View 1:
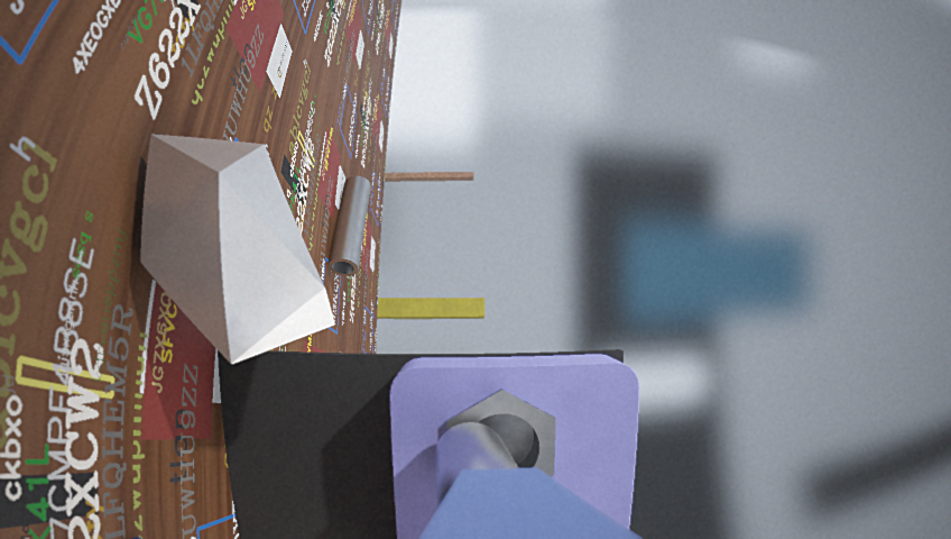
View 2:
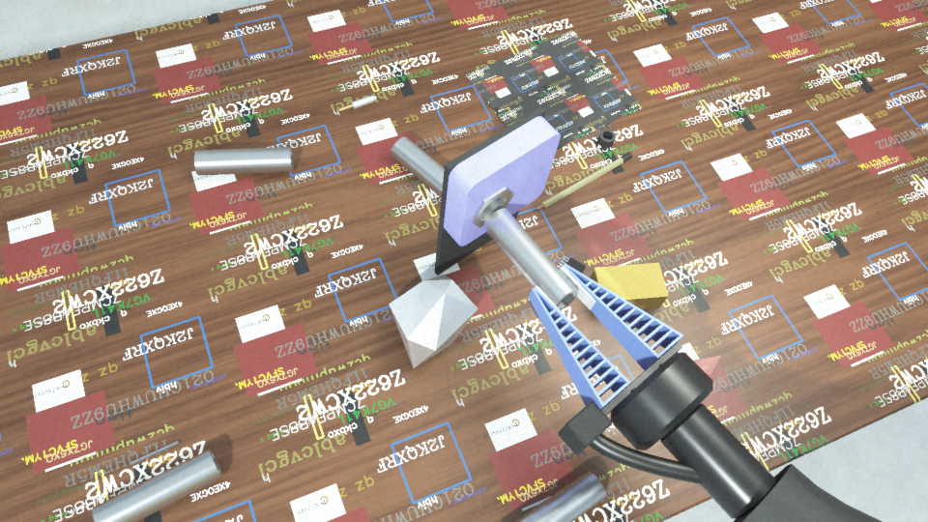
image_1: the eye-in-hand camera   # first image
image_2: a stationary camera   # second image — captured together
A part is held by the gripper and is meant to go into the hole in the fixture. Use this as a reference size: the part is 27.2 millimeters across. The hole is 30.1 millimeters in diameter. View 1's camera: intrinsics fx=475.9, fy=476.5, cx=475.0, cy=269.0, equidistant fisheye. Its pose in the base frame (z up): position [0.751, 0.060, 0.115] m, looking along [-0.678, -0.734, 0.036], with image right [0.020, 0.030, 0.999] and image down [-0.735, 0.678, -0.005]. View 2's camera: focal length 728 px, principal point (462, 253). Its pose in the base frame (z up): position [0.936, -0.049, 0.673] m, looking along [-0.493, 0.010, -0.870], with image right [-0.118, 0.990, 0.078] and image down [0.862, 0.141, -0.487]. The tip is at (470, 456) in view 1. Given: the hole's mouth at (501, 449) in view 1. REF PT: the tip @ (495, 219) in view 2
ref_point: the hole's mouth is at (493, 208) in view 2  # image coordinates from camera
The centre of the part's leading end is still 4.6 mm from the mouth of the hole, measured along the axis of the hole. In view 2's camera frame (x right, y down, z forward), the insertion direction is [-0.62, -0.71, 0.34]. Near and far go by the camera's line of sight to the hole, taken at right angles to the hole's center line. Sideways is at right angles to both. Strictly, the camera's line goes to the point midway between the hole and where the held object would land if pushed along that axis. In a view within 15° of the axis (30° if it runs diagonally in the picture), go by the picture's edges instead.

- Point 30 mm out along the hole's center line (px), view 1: (509, 479)
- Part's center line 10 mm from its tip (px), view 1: (472, 464)
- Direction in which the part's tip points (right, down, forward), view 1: [-0.09, 0.09, 0.99]
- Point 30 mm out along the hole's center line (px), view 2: (514, 232)
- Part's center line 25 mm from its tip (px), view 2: (512, 238)
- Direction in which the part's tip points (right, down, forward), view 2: [-0.58, -0.71, 0.41]
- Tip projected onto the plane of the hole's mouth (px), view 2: (492, 215)
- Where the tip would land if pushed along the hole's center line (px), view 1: (470, 452)
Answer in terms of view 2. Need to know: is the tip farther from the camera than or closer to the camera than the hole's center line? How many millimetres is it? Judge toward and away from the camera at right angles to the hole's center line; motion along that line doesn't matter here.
11.5 mm farther
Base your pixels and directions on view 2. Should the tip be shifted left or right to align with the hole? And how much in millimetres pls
5.0 mm right
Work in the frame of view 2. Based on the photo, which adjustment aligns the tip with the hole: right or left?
Right
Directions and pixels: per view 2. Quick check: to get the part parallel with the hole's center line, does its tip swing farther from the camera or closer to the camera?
Closer
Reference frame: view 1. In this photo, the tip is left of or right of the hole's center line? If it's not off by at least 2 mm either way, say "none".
Left
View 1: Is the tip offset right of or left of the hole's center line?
Left
